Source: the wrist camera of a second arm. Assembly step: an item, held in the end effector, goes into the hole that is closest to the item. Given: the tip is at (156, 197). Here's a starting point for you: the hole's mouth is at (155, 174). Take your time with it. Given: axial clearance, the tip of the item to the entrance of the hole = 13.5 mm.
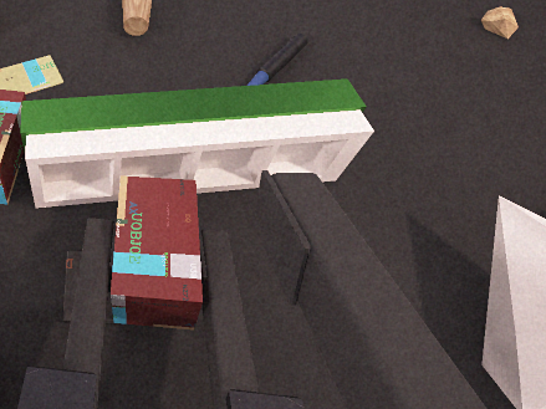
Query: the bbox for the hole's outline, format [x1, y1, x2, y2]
[118, 151, 195, 195]
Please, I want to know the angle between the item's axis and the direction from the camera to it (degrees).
60.1°
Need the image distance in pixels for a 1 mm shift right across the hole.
1.9
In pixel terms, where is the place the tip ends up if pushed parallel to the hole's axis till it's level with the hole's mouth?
(151, 174)
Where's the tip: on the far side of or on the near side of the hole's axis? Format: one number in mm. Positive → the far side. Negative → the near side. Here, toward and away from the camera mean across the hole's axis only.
-1.3
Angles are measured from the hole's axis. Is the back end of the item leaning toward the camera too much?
Yes
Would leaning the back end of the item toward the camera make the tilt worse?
Yes
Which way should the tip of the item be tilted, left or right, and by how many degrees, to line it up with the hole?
Left, 11.3 degrees
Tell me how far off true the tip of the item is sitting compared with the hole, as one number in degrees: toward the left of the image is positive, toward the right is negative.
-11.3°
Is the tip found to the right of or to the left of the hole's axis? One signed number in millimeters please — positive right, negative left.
-1.5
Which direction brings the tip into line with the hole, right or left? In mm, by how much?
right, 1.5 mm
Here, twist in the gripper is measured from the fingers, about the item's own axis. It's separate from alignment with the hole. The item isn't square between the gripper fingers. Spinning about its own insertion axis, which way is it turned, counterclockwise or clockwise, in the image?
counterclockwise
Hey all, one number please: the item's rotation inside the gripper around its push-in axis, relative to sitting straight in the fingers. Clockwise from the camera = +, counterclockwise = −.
-3.9°
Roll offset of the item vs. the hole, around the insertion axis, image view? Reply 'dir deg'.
ccw 3.9
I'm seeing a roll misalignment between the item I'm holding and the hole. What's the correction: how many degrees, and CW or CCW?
3.9° CW
